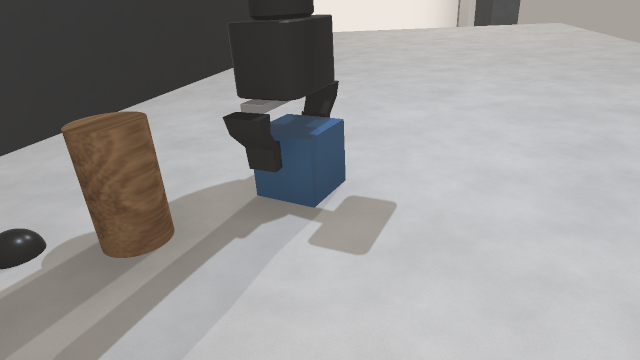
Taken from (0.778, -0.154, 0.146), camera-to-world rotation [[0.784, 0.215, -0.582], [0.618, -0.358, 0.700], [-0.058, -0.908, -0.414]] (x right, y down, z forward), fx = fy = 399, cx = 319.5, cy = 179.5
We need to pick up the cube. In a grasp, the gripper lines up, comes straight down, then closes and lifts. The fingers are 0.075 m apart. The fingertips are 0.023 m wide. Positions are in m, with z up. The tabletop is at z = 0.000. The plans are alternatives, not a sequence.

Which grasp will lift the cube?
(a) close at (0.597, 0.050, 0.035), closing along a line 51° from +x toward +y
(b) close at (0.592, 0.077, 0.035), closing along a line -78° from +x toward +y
(b)

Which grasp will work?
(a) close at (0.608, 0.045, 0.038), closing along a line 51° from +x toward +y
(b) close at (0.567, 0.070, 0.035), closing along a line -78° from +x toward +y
(b)

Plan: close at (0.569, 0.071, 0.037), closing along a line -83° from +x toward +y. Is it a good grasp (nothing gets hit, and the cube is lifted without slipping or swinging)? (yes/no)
yes

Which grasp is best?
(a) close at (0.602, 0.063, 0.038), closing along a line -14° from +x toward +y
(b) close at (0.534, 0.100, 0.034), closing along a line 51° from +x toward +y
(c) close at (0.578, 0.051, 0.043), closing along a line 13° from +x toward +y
(c)

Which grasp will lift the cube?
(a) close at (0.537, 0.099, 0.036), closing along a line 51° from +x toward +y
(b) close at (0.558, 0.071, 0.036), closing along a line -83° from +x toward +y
(b)

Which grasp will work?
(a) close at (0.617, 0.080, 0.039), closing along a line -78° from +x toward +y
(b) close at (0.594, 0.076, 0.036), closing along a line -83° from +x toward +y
(b)
